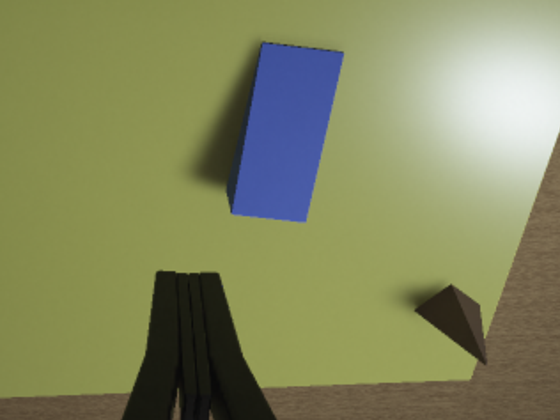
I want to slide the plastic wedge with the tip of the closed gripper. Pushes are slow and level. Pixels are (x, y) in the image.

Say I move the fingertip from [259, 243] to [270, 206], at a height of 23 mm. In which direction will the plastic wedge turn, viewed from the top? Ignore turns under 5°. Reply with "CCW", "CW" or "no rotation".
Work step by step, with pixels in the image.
In the image, it goes mostly up.
The center of mass is at [277, 153]. Projected to the push's height, it's at [282, 163].
The push's line passes through the center of mass.
Pushing up, through the center of mass, slides it with almost no turn.
Answer: no rotation
